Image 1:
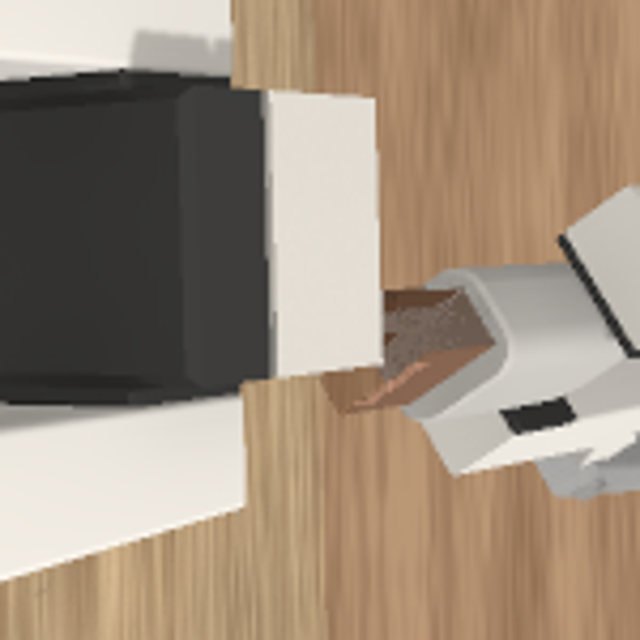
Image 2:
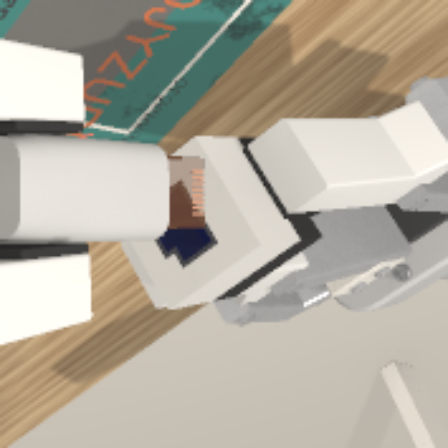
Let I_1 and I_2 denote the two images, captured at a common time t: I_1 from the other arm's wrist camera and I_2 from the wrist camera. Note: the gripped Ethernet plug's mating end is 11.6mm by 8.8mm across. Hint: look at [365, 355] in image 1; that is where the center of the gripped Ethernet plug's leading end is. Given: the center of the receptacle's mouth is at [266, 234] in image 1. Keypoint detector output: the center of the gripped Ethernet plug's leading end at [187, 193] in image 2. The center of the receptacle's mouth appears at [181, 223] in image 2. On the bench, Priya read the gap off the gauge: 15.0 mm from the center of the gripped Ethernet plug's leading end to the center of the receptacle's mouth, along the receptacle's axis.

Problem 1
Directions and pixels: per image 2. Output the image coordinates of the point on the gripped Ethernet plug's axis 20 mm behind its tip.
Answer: [119, 191]

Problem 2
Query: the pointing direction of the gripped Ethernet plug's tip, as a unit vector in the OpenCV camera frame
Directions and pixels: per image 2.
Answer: [0.60, 0.02, 0.80]

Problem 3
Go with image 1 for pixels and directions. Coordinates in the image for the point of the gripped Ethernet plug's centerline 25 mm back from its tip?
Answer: [481, 341]

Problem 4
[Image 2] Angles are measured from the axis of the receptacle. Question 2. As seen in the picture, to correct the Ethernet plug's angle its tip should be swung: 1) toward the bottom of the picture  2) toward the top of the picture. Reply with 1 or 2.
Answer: 2

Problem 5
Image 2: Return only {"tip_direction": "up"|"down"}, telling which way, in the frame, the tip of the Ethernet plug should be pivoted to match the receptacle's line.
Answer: {"tip_direction": "up"}

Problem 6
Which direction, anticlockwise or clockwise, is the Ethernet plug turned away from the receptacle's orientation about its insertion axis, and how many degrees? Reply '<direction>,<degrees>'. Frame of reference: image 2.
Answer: clockwise,32

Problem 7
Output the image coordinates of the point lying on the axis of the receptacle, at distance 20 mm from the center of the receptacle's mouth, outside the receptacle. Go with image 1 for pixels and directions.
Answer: [382, 230]

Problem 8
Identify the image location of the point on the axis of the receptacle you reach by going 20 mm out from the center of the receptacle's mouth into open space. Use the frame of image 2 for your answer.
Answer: [121, 229]

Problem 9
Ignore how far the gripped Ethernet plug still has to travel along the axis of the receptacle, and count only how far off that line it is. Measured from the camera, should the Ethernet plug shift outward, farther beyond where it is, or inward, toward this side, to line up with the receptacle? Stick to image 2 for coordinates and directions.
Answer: Outward

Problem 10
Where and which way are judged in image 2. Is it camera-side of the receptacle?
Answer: Yes.

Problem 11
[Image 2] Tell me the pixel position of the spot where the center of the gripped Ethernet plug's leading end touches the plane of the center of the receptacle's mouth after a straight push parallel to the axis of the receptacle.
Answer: [230, 191]

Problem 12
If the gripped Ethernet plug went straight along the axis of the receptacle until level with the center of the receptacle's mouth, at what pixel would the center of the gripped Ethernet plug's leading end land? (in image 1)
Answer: [276, 366]

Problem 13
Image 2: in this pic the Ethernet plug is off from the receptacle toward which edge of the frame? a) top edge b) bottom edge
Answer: a

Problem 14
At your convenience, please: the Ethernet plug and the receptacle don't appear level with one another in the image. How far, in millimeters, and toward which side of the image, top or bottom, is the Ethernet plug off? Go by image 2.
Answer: Toward the top, 5.2 mm

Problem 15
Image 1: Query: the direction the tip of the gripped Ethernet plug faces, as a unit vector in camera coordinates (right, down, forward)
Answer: [-0.55, 0.01, -0.83]
